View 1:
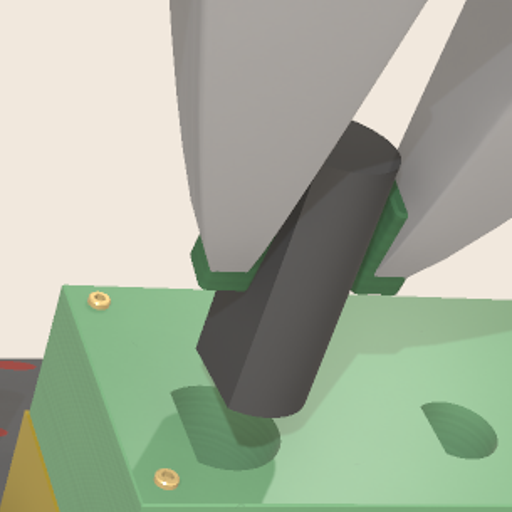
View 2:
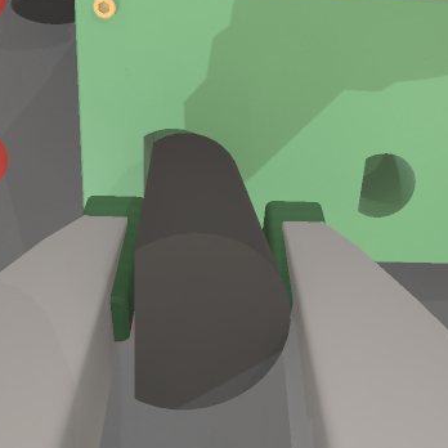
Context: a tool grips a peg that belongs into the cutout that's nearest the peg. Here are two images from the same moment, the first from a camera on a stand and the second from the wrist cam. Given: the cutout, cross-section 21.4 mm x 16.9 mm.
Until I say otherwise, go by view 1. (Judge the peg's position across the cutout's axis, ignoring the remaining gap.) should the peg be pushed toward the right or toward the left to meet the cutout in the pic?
toward the left
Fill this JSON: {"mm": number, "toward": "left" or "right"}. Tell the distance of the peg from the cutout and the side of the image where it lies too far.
{"mm": 1.5, "toward": "right"}
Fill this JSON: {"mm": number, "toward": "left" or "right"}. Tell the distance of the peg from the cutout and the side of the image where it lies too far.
{"mm": 1.5, "toward": "right"}
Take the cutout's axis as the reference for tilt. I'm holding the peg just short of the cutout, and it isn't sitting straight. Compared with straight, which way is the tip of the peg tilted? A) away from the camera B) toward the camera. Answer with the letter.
B
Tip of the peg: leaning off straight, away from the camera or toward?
Toward
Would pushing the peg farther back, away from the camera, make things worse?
Yes
